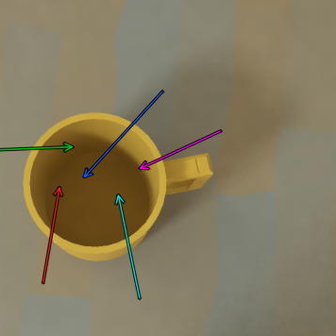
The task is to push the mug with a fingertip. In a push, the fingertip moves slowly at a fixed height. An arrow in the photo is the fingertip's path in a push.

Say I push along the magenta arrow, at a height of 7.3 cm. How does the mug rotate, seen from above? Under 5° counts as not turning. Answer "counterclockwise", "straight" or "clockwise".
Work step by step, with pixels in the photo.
The push goes from [220, 130] to [140, 168].
In the photo, it goes mostly left.
The center of mass is at [106, 193]. Projected to the push's height, it's at [106, 182].
The push's line passes through the center of mass.
Pushing left, through the center of mass, slides it with almost no turn.
Answer: straight
